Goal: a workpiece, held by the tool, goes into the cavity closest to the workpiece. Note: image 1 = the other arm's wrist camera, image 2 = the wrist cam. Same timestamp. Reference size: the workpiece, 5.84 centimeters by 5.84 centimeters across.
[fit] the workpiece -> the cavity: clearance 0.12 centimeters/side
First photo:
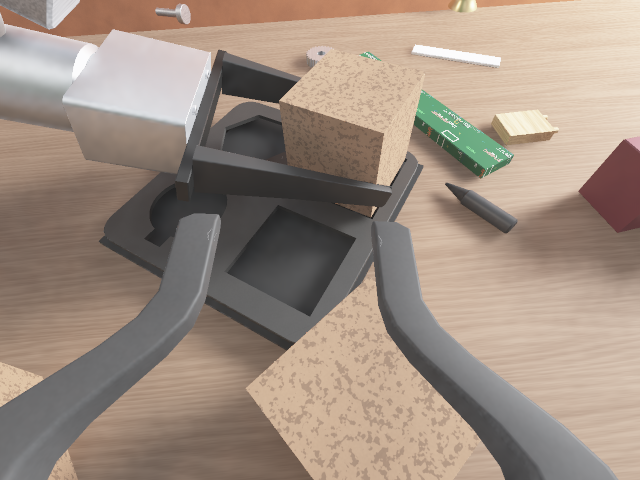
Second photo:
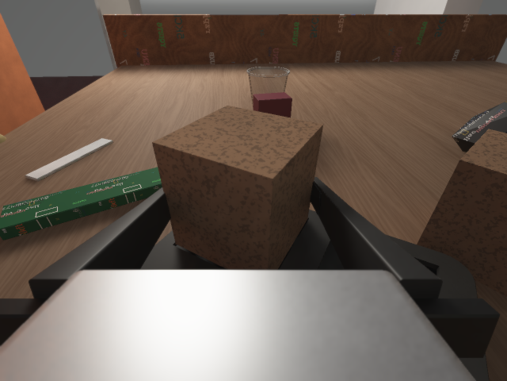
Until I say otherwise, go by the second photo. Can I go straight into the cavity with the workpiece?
Yes. It's lined up and straight, so guide it straight in.
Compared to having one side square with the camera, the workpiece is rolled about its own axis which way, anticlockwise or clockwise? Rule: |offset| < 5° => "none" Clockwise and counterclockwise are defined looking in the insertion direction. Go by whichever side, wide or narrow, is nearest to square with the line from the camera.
Clockwise
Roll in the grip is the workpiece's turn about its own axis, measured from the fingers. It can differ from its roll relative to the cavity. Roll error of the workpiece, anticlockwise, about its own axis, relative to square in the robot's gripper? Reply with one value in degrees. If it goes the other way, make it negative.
-29
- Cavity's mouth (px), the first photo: (349, 172)
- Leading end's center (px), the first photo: (349, 172)
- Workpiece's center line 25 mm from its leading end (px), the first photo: (350, 143)
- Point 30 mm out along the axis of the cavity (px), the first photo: (352, 136)
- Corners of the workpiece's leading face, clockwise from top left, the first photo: (331, 135), (404, 159), (370, 217), (290, 185)
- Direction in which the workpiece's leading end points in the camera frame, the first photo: [0.03, 0.57, 0.82]
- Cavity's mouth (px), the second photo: (244, 230)
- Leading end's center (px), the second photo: (245, 230)
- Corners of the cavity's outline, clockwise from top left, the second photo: (172, 244), (230, 191), (309, 218), (266, 290)
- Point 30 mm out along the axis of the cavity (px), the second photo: (243, 190)
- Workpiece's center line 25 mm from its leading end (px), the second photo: (245, 197)
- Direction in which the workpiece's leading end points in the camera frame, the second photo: [-0.01, 0.81, 0.58]
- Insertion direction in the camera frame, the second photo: [0.00, 0.82, 0.58]
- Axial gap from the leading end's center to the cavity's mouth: 0.4 mm
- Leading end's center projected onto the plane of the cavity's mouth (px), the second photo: (245, 231)
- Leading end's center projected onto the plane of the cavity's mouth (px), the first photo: (349, 172)
